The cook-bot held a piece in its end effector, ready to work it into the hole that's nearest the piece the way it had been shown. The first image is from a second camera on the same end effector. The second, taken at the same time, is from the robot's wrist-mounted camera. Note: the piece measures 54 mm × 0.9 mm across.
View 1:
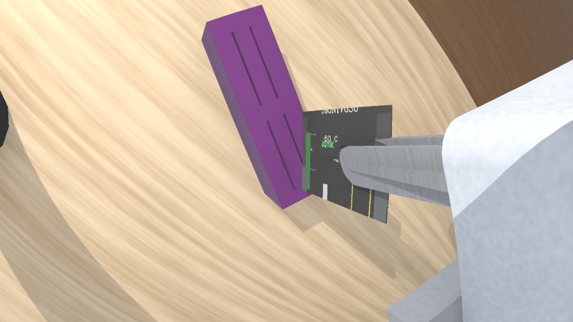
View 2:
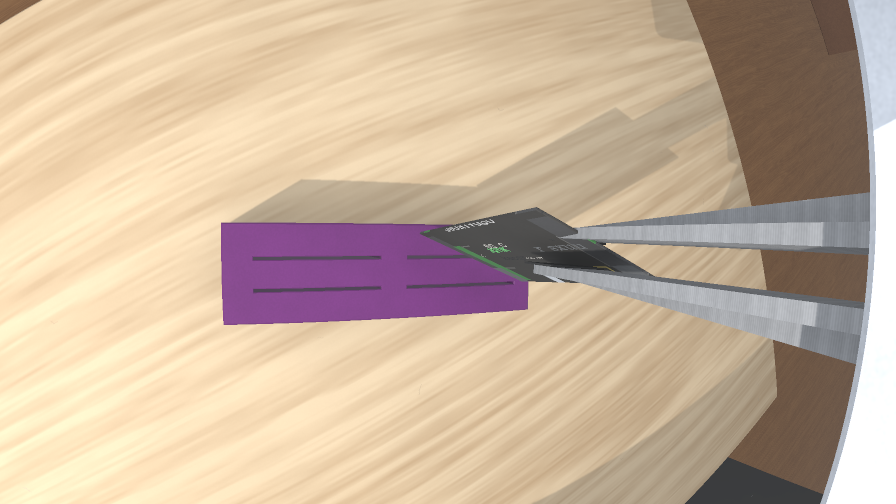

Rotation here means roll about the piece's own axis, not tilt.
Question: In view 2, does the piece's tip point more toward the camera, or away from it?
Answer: away
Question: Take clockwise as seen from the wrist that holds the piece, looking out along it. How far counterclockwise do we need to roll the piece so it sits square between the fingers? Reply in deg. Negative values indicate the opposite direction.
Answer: 19
